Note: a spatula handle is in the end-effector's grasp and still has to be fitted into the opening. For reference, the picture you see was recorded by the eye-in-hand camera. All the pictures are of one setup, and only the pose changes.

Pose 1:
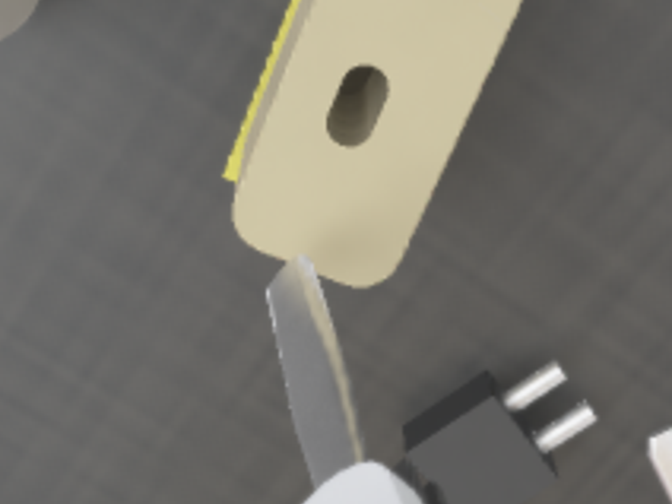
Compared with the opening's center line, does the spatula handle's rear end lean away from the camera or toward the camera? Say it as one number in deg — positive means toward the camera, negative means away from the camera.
+4

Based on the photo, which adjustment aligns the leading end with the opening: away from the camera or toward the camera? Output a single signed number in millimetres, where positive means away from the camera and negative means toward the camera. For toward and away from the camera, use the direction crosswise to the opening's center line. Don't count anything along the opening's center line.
-26

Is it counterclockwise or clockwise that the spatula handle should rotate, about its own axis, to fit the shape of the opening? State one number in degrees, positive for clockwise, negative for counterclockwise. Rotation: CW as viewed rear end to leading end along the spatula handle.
-20

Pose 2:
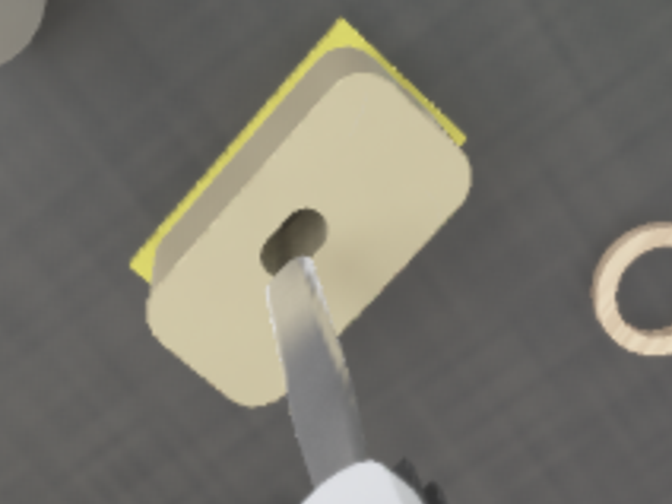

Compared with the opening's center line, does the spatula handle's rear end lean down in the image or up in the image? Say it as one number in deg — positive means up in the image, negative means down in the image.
-2

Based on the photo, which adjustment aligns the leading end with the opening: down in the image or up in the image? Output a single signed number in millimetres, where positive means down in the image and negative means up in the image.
-2

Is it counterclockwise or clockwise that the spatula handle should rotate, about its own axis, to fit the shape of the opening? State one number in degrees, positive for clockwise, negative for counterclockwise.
-5

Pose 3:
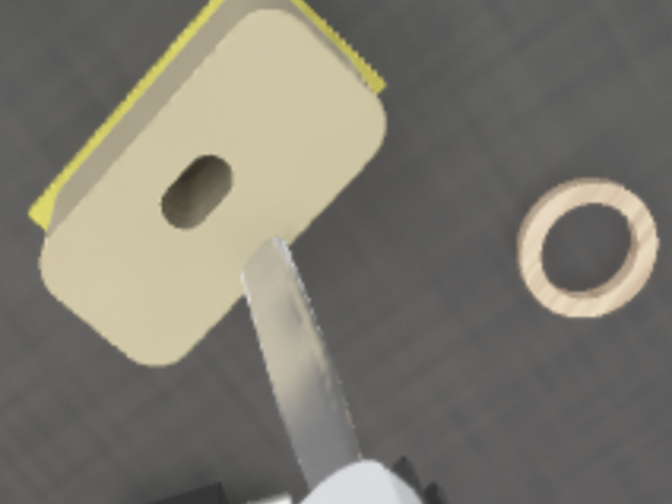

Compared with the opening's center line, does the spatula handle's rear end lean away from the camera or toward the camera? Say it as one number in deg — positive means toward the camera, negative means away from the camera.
-2

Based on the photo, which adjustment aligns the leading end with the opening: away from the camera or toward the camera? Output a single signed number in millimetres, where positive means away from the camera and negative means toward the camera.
-12

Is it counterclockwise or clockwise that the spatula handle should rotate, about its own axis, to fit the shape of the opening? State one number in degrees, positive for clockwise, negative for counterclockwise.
+1

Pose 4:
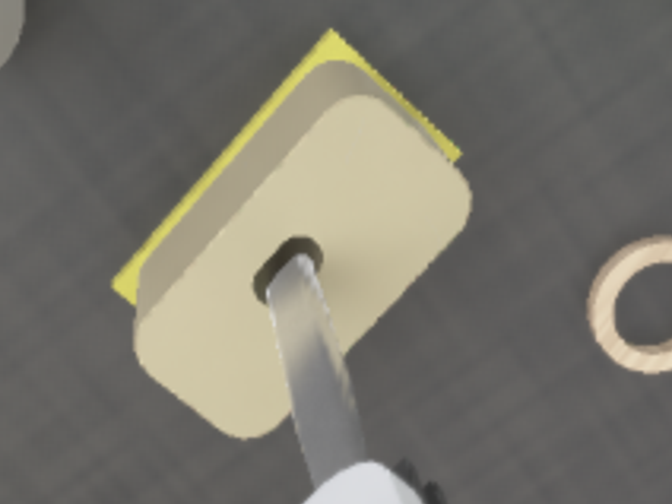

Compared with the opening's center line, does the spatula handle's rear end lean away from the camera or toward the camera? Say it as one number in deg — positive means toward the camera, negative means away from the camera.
0

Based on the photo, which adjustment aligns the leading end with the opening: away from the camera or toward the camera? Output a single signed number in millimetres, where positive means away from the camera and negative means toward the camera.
0

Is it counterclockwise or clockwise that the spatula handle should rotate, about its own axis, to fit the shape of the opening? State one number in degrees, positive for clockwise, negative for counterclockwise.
0

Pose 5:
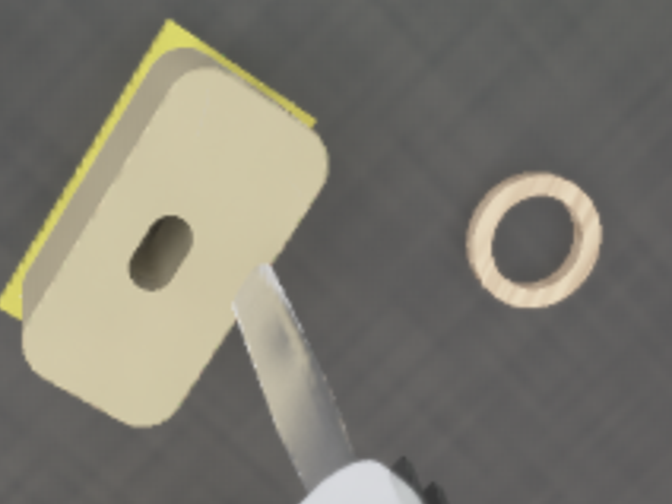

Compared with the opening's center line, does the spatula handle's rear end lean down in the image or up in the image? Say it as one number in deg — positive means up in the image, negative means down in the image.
-2

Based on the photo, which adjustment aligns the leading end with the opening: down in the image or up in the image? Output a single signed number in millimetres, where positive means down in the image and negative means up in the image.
-4

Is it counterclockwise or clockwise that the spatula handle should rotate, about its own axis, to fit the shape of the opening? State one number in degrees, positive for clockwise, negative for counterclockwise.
+1

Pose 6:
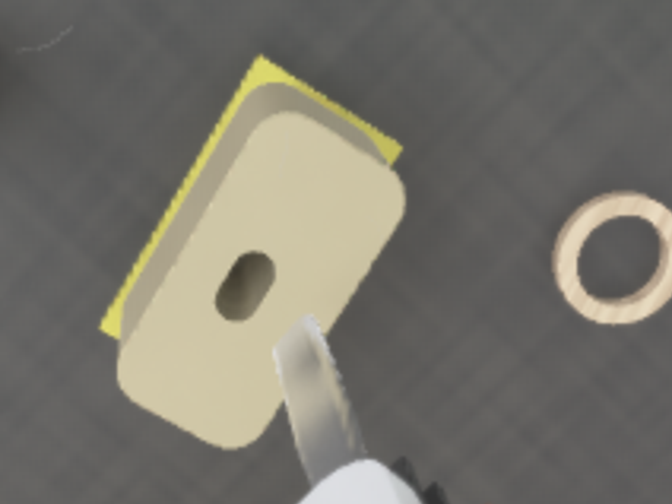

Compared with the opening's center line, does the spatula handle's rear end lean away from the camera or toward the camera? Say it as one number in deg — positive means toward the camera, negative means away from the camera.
+4

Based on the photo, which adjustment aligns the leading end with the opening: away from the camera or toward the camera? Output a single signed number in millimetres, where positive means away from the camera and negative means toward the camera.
-6

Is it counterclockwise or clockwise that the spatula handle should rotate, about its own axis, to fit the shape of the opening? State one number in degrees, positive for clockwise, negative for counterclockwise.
-10
